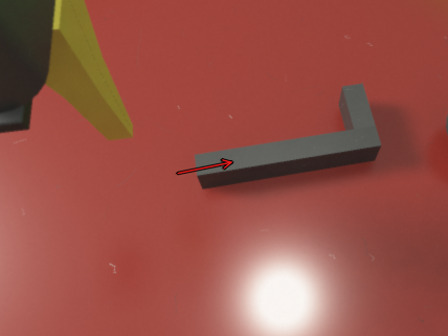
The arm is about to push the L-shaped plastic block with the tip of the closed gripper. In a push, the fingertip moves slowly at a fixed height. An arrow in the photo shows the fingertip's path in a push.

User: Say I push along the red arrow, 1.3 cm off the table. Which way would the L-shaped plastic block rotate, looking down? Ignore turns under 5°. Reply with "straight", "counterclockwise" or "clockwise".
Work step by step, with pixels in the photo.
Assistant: The push goes from [177, 173] to [231, 162].
In the photo, it goes mostly right.
The center of mass is at [303, 147].
The push's line passes through the center of mass.
Pushing right, through the center of mass, slides it with almost no turn.
Answer: straight
